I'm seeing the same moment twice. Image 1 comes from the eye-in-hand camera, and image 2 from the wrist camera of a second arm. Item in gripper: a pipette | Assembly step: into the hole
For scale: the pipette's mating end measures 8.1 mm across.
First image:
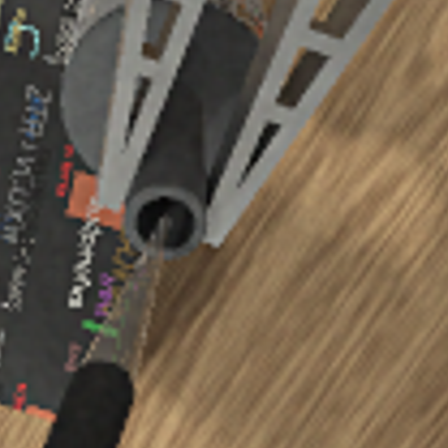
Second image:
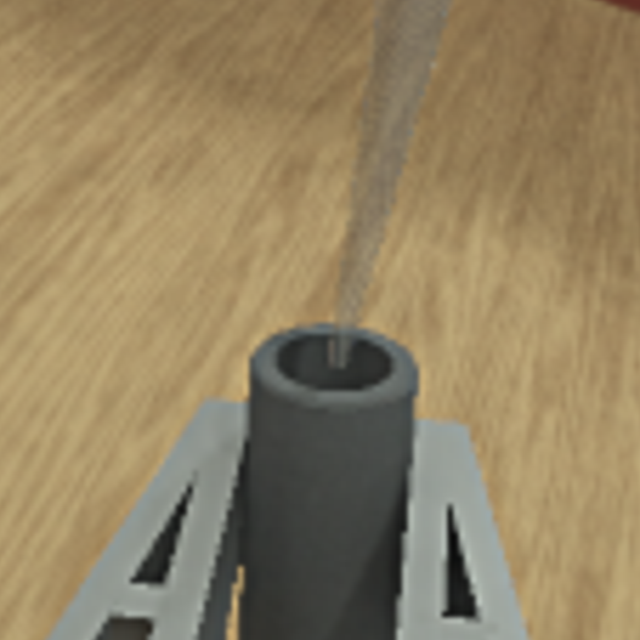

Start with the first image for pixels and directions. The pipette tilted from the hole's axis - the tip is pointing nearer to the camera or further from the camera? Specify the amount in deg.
nearer, 1.0°

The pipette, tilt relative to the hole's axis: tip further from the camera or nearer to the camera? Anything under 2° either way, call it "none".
none

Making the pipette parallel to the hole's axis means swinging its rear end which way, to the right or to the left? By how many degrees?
right, 9.0°

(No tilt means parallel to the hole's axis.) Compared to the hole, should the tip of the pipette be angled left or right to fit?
Left.
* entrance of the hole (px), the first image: [165, 223]
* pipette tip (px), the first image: [165, 220]
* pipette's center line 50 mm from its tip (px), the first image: [103, 387]
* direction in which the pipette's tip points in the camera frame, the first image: [0.24, -0.39, 0.89]
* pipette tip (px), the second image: [336, 362]
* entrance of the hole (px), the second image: [334, 361]
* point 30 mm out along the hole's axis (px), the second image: [353, 17]
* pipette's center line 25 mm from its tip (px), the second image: [397, 77]
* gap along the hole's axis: 0.03 cm
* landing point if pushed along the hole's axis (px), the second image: [336, 365]
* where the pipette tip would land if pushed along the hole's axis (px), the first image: [165, 219]

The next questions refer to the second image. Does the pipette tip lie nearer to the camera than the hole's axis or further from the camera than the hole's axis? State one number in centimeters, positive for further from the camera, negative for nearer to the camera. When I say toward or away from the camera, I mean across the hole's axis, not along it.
-0.07

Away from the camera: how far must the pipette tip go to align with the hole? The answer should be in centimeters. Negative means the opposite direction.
0.07
